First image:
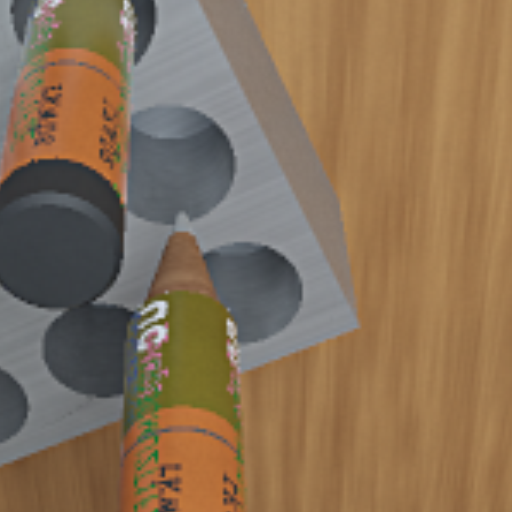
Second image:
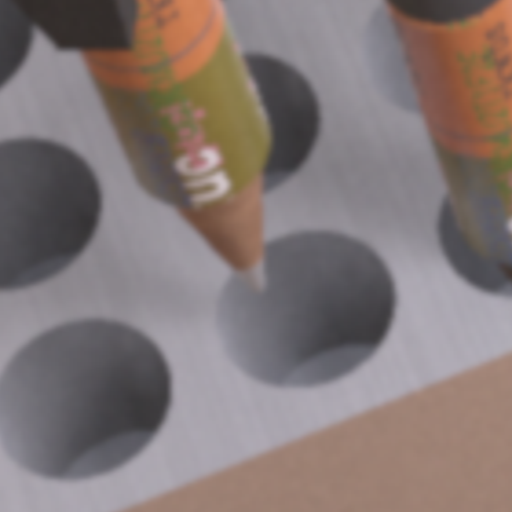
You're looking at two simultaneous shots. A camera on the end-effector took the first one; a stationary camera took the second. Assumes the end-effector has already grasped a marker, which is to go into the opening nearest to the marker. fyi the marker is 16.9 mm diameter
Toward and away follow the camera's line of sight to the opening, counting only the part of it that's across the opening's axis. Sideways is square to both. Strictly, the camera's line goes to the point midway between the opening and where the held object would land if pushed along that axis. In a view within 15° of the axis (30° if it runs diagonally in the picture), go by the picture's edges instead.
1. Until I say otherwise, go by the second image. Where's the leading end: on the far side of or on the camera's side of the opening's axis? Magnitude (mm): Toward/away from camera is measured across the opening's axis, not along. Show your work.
The second image: leading end at [257, 286], opening at [306, 308]
The first image: leading end at [182, 216], opening at [169, 166]
Let g be the gap along the axis, d the offset away from the second image's camera, and s the offset to the right in the second image
s ≈ -4.6 mm
In the second image it looks 4.8 mm out along the axis: 0.53 g + 0.85 d + 0.01 s = 4.8
In the first image it looks 2.3 mm across the axis (right is positive): -0.88 d - 0.47 s = 2.3
Solving: g = 9.4 mm, d = -0.2 mm
=> Camera's side, 0.2 mm
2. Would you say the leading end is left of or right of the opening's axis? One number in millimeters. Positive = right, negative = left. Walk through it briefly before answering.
Leading end at [257, 286], opening at [306, 308]
Gap along the axis ≈ 9.5 mm
Pushed straight in, it lands at [273, 323]
Its miss has a component of 36.4 px left
Scale that way ≈ 8.01 px/mm
Offset = 36.4 / 8.01 = 4.5 mm
=> -4.5
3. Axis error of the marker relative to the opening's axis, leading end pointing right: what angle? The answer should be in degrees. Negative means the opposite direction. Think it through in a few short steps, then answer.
Leading end at [257, 286]
50 mm back along its center line: [168, 72]
If it were straight, that would be at [168, 72]
The difference has a component of 0.0 px right
At about 8.76 px/mm, that's 0.0 / 8.76 = 0.0 mm
Its back end leans asin(0.0 / 50) = 0° that way
=> 0
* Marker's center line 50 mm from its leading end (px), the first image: [182, 408]
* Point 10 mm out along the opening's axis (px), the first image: [168, 197]
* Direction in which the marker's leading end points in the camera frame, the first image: [0.00, -0.70, 0.72]
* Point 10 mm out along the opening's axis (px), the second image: [290, 269]
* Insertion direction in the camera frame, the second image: [0.07, 0.54, 0.84]
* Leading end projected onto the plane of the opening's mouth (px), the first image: [182, 186]
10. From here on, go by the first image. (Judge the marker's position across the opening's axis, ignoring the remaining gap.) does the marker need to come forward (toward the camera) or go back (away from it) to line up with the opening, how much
forward, 3.9 mm
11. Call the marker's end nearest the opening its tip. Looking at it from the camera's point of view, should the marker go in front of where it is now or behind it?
front
